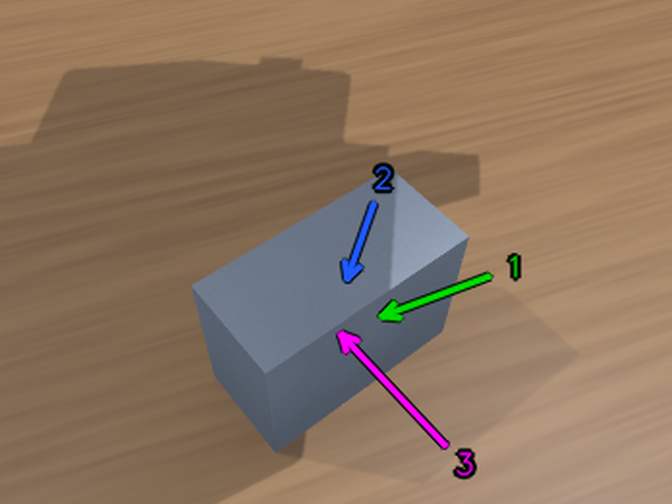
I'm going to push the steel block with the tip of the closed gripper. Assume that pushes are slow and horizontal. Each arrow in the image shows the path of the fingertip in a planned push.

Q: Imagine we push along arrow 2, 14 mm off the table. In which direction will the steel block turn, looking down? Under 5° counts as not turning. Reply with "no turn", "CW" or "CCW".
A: CW
